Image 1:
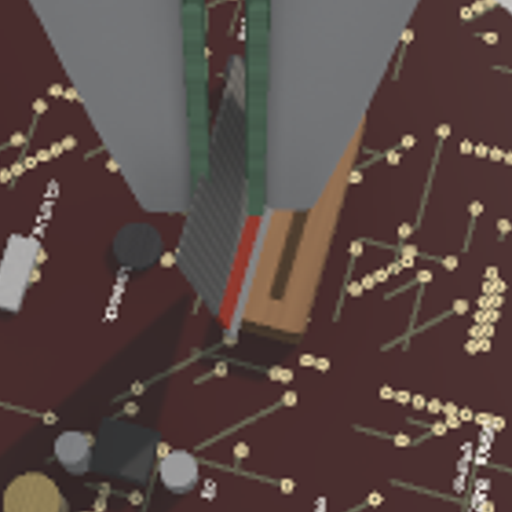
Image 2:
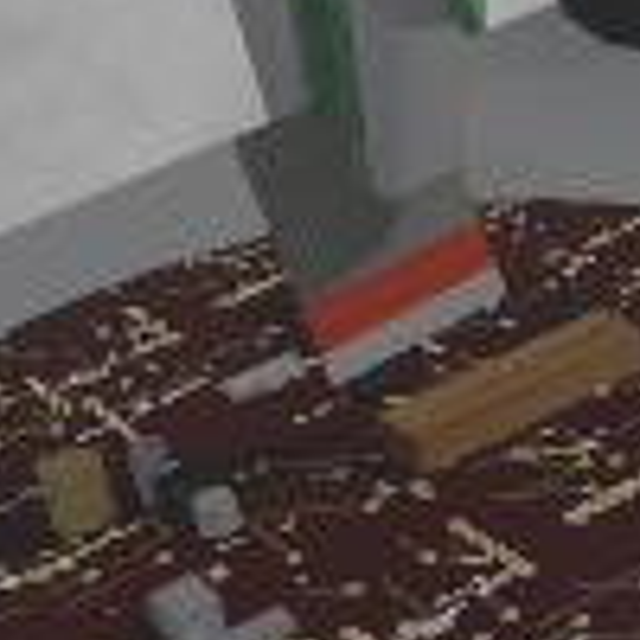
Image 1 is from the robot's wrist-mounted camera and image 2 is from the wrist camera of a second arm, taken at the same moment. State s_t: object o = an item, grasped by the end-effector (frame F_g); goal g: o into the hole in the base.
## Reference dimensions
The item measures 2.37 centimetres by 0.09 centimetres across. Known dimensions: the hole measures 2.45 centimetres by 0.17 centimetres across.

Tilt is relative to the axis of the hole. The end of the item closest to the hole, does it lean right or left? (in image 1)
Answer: It leans right.

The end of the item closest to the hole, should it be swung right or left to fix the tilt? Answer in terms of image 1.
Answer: It should be swung left.

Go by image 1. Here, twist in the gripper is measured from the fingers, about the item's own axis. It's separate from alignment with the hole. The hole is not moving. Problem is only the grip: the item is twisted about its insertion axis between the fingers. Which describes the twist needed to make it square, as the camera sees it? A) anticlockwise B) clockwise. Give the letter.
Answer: A

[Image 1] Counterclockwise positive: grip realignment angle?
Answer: +17.0°

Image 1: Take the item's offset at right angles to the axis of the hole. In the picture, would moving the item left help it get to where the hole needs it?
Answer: No

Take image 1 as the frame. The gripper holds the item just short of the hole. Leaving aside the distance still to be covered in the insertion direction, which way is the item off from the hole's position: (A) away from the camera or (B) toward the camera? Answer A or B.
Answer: B

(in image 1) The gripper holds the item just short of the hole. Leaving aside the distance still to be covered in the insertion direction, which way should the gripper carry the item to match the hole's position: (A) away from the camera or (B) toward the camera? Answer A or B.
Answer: A

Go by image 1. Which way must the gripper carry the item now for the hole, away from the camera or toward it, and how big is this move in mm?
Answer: Away from the camera, 8 mm.
